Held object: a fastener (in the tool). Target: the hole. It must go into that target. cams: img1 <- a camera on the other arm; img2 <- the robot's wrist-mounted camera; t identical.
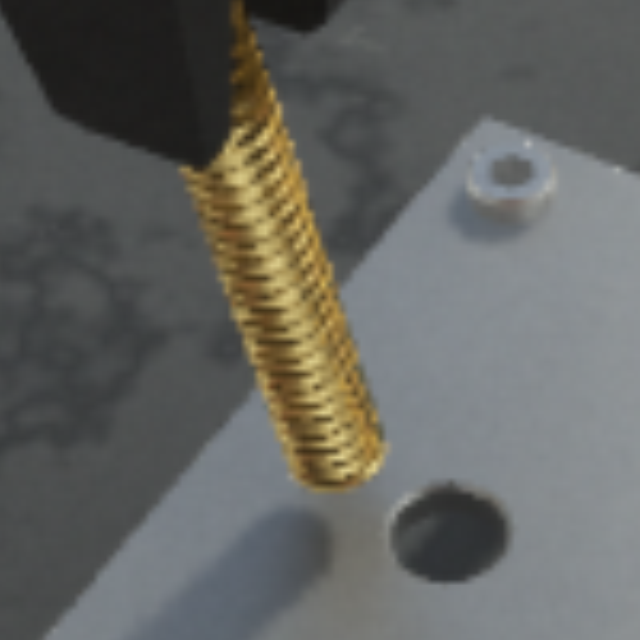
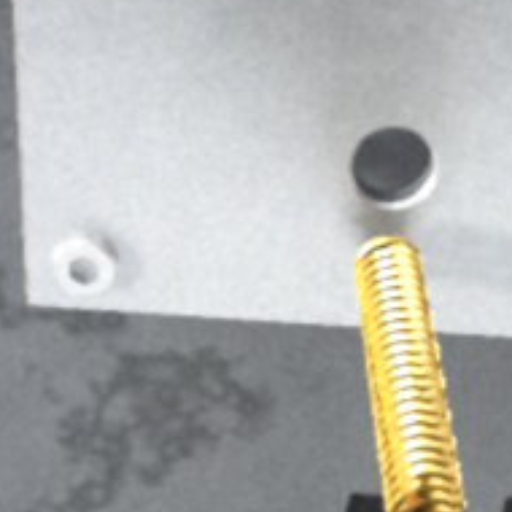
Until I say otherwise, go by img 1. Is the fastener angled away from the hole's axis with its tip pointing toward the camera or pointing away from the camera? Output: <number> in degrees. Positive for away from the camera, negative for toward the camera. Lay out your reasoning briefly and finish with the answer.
If it were straight, the fastener would be seen about 41° from end-on
It's seen about 43° from end-on
Its tail end leans 43 - 41 = 2° away from the camera, so its tip points toward the camera
=> -2
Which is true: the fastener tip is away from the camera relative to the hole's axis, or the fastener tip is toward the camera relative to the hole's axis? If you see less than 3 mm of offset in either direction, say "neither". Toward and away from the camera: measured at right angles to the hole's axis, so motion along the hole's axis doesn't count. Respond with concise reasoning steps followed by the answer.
Img 1: tip at (338, 457), hole at (448, 532)
Img 2: tip at (387, 260), hole at (393, 168)
Let g be the gap along the axis, d the offset away from img 1's camera, and s the offset to the right in img 1
s ≈ -5.8 mm
In img 1 it looks 4.9 mm out along the axis: 0.63 g + 0.78 d + 0.02 s = 4.9
In img 2 it looks -1.5 mm across the axis (right is positive): -0.93 d - 0.37 s = -1.5
Solving: g = 3.1 mm, d = 3.9 mm
=> away
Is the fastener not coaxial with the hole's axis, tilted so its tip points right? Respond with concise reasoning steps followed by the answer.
Tip at (338, 457)
20 mm back along its center line: (255, 214)
If it were straight, that would be at (307, 213)
The difference has a component of 52.1 px left
At about 18.89 px/mm, that's 52.1 / 18.89 = 2.8 mm
Its tail end leans asin(2.8 / 20) = 8° that way, so its tip points right
=> yes
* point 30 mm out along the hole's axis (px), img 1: (415, 159)
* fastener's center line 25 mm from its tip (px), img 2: (420, 475)
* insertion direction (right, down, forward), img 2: [0.00, -0.72, 0.69]
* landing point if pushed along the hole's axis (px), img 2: (385, 241)
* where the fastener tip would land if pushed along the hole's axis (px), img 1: (343, 491)
